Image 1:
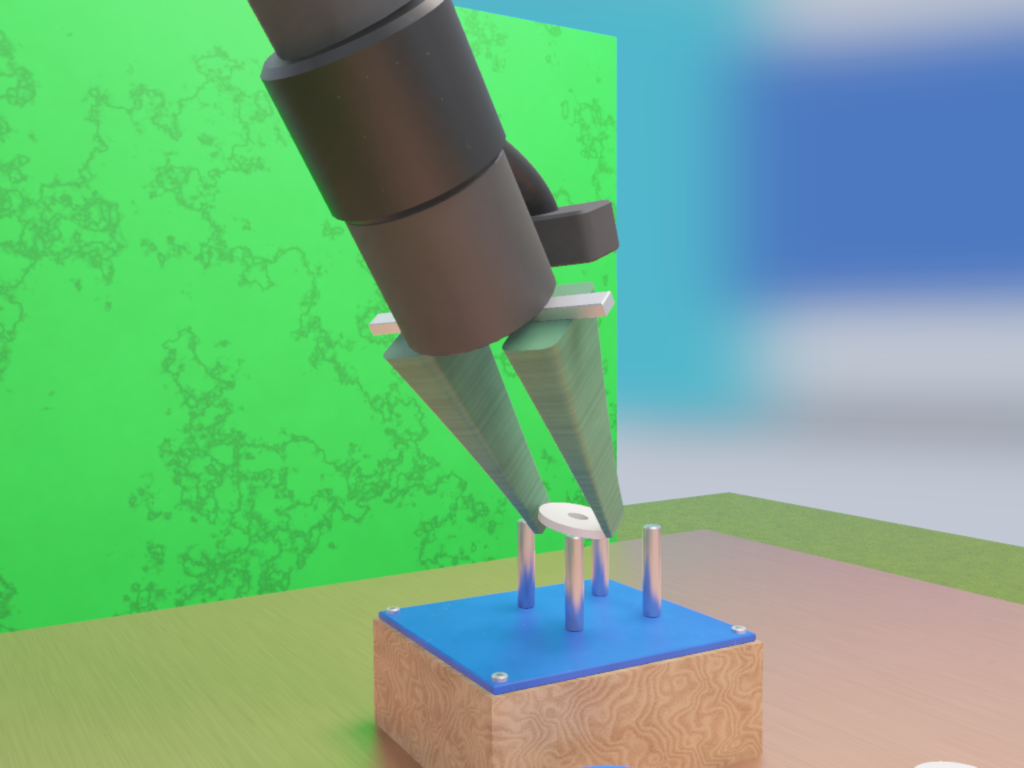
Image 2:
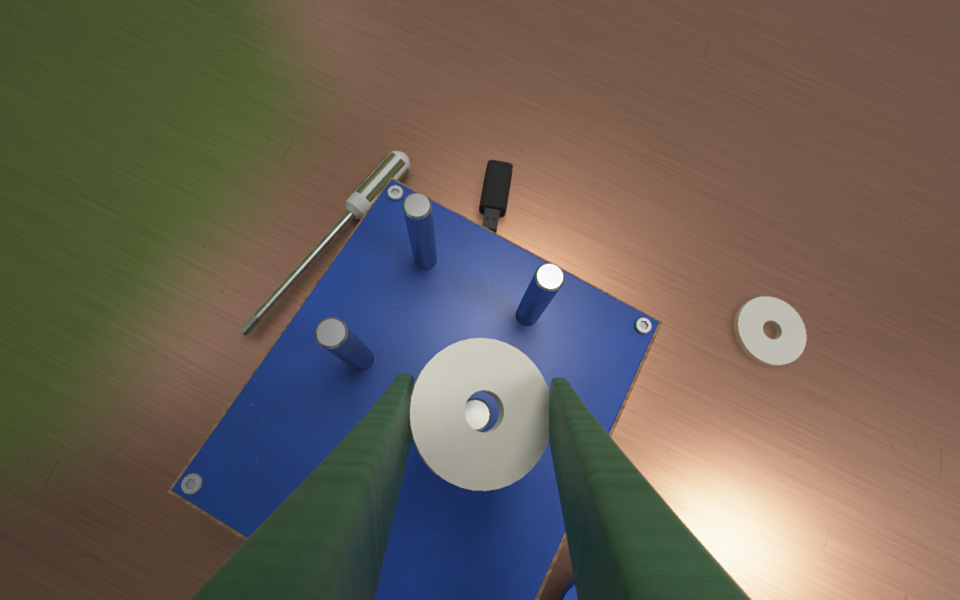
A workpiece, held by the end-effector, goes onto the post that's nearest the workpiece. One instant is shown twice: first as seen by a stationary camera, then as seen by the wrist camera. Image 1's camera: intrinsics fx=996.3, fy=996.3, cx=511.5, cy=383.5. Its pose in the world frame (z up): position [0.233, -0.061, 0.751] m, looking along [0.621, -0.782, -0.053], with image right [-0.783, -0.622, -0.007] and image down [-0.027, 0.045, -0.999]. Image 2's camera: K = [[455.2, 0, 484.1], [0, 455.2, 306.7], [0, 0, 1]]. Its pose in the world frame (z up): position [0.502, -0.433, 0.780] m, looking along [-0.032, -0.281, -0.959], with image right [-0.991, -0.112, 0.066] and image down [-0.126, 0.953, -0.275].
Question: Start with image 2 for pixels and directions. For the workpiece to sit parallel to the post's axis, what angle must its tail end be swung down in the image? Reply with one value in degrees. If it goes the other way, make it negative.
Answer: 0

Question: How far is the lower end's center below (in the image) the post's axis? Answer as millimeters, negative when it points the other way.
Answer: -0.5

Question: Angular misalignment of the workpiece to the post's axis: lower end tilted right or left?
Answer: Left

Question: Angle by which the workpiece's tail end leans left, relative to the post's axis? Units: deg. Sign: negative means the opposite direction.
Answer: -13
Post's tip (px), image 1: (574, 535)
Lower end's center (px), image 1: (576, 524)
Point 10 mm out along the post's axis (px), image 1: (574, 514)
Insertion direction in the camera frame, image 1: [0.01, 1.00, 0.05]
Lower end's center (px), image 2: (479, 411)
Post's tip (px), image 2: (475, 414)
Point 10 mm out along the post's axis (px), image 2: (476, 412)
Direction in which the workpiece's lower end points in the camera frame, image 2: [-0.29, 0.26, 0.92]
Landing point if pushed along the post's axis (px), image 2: (478, 412)
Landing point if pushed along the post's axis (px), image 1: (576, 535)

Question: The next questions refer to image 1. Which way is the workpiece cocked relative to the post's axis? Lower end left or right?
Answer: Left

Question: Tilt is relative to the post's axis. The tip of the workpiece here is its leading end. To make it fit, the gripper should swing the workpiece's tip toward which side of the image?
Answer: Right
